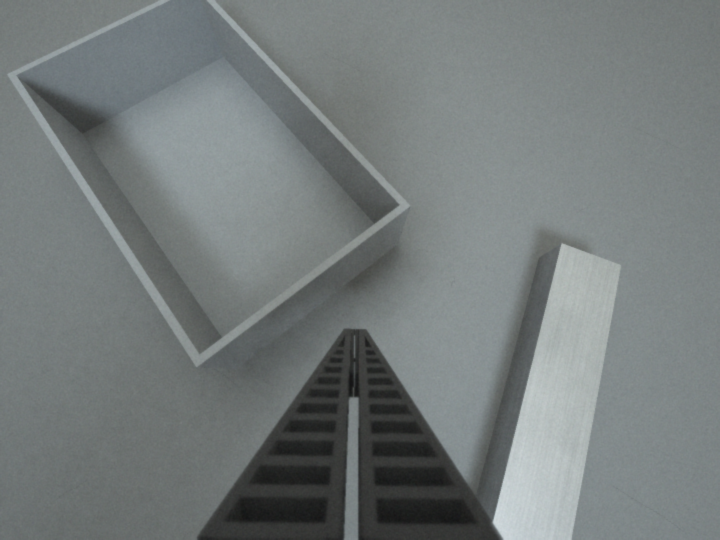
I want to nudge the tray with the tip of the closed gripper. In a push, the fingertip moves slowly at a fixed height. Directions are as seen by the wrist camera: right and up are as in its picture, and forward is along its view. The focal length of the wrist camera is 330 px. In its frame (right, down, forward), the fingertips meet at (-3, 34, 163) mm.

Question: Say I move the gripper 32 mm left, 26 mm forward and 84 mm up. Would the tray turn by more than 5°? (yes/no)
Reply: yes

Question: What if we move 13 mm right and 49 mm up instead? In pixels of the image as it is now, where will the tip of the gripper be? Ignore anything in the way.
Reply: (380, 239)

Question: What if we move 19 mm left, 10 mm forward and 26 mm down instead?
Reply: (319, 384)

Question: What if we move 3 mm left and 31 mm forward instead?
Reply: (350, 328)
